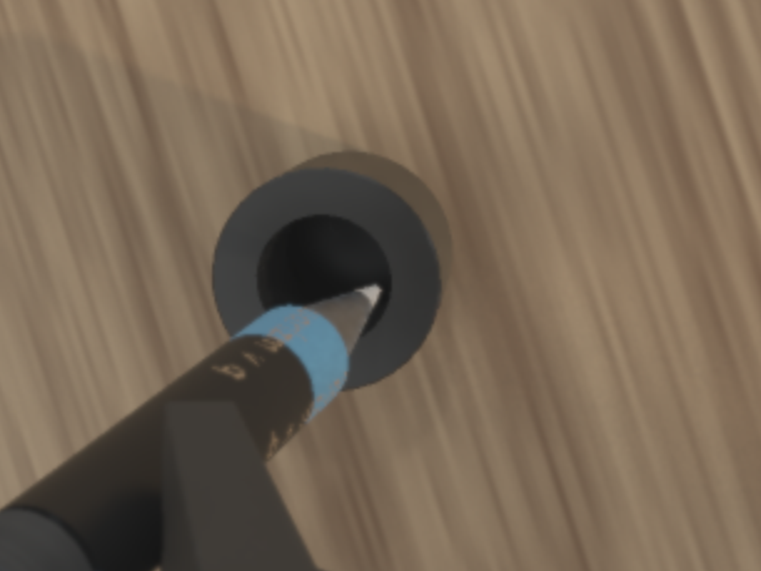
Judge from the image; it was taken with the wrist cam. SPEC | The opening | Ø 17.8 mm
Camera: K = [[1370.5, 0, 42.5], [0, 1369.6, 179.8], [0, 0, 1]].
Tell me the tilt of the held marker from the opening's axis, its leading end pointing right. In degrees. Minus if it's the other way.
12
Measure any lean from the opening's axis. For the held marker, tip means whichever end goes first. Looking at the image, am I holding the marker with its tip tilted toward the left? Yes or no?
No
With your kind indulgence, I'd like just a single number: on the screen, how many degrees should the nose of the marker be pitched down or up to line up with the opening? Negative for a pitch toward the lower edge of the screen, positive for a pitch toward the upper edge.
-7°
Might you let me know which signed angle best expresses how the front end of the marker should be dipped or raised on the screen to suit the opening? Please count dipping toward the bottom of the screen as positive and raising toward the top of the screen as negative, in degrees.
+7°
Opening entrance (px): (322, 281)
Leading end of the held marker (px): (375, 290)
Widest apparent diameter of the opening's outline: 137 px
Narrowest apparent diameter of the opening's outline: 130 px
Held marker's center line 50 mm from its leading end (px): (213, 427)
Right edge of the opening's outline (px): (391, 285)
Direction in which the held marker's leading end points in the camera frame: [0.52, -0.20, 0.83]
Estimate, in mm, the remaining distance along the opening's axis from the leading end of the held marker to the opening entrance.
Can't tell exactly when looking along the axis: about 0 to 19 mm. A side view would help.
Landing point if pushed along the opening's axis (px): (378, 285)
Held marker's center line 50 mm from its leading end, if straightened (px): (319, 381)
